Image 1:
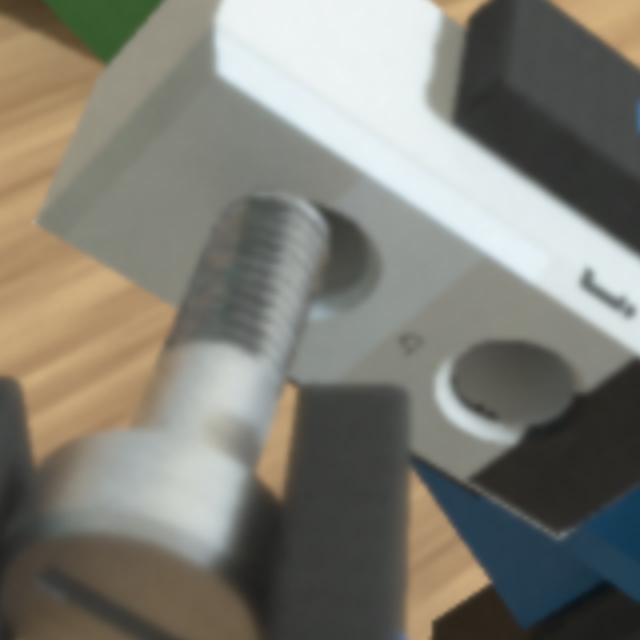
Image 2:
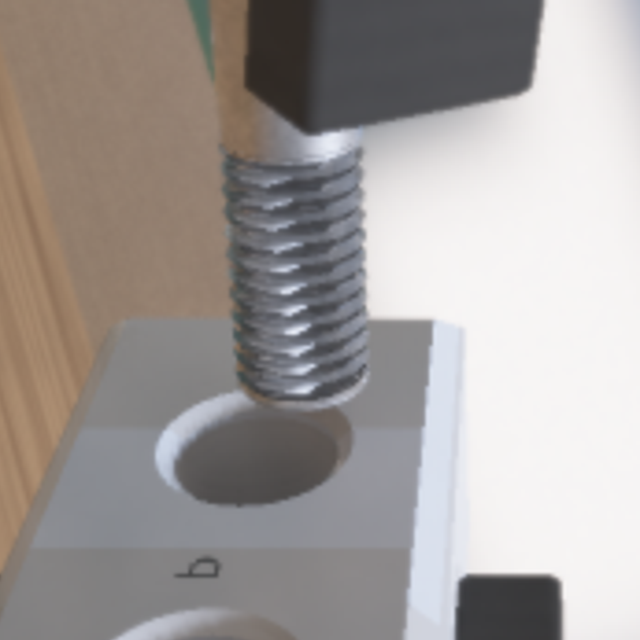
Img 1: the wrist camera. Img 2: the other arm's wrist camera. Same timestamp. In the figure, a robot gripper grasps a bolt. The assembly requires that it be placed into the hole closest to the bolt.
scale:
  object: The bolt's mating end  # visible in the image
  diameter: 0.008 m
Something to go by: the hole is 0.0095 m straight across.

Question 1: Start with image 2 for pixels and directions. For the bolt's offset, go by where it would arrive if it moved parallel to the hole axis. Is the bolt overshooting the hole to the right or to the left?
right
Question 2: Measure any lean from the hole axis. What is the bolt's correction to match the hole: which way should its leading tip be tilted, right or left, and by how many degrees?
Right, 2 degrees
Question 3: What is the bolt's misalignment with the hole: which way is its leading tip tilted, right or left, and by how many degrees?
Left, 2 degrees
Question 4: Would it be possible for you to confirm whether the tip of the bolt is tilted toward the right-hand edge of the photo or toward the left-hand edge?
It is tilted toward the left-hand edge.
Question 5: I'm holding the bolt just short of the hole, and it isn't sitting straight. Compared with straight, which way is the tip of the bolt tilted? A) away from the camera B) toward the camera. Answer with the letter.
B
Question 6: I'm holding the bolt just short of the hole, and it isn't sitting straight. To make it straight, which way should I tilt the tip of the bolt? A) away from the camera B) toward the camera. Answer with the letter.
A
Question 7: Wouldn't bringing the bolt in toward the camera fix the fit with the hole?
Yes
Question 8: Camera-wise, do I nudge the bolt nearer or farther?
nearer
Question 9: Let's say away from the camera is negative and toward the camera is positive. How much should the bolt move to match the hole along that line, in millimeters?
+3 mm
